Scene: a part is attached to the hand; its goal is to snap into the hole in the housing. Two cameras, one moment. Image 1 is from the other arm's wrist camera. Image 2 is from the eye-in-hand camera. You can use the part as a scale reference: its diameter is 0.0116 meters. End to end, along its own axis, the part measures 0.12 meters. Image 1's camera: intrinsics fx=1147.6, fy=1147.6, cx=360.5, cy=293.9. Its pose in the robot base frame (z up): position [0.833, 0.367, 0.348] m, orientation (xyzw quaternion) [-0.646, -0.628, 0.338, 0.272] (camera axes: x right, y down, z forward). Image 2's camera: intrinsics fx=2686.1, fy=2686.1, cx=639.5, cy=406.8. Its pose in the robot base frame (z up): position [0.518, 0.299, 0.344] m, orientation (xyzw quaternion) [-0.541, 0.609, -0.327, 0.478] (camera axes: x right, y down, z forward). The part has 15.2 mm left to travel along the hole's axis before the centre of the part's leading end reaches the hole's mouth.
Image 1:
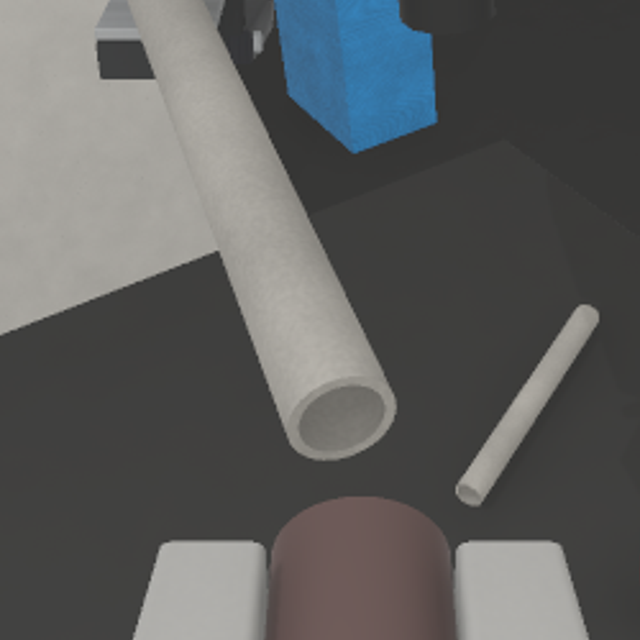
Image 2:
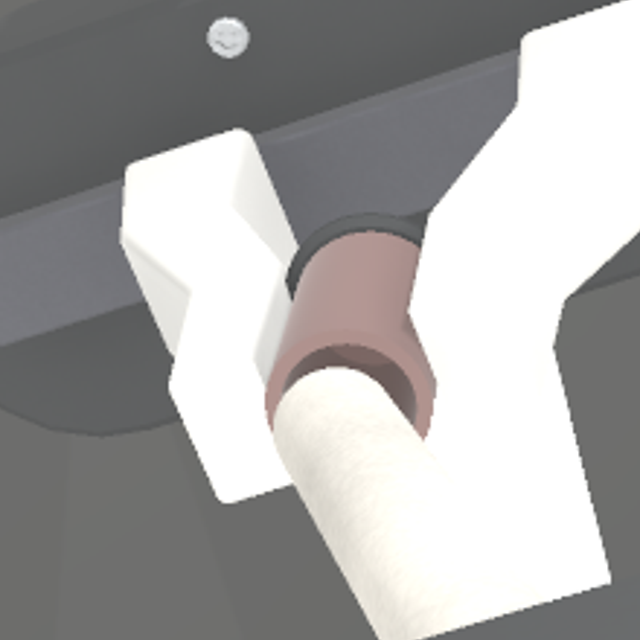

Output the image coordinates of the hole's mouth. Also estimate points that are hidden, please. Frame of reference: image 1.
(360, 561)
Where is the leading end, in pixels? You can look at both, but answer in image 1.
(342, 419)
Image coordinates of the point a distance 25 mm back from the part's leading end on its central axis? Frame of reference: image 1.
(280, 273)
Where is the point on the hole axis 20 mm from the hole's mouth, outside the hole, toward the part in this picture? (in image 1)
(360, 420)
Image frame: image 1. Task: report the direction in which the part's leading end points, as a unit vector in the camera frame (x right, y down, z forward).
[0.30, 0.61, -0.73]
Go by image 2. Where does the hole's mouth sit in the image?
(348, 406)
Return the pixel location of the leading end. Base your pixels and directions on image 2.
(335, 428)
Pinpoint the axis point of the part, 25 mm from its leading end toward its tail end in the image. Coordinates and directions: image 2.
(380, 497)
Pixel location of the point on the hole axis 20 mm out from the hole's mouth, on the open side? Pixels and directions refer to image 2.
(327, 496)
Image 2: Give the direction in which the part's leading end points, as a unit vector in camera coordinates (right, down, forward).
[-0.26, -0.22, 0.94]
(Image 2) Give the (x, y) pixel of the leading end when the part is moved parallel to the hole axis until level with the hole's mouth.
(351, 363)
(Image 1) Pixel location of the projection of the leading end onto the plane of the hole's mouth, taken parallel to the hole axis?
(339, 528)
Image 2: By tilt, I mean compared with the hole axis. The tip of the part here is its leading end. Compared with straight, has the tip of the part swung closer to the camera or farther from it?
farther
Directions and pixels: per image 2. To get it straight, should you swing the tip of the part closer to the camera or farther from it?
closer
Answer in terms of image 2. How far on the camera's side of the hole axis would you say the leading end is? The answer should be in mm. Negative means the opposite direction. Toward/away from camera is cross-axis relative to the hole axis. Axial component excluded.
+5
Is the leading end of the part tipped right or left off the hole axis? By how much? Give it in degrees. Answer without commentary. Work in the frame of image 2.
12° left
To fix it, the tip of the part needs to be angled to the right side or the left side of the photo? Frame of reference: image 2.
It needs to be angled to the right side.
